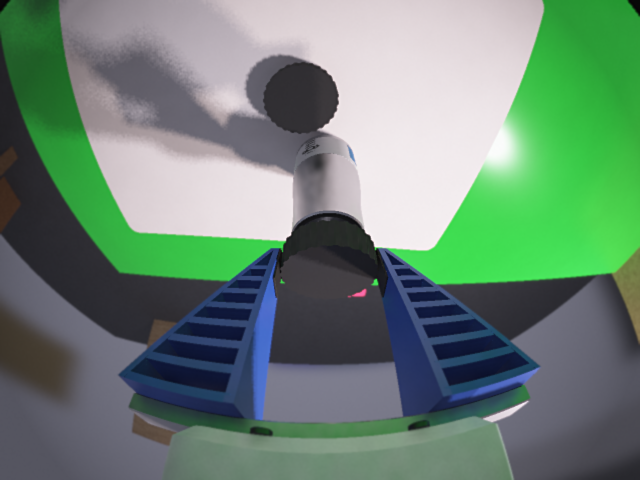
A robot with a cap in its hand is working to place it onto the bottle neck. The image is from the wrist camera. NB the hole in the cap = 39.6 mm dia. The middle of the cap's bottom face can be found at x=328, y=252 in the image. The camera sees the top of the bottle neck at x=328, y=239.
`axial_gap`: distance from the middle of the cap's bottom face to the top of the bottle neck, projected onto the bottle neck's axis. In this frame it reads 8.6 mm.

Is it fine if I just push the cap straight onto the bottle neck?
Yes. It's lined up and straight, so push it straight on.
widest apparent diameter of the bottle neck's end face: 72 px
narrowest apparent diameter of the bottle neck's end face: 48 px
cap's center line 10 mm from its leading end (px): x=329, y=269
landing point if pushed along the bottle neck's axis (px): x=328, y=239
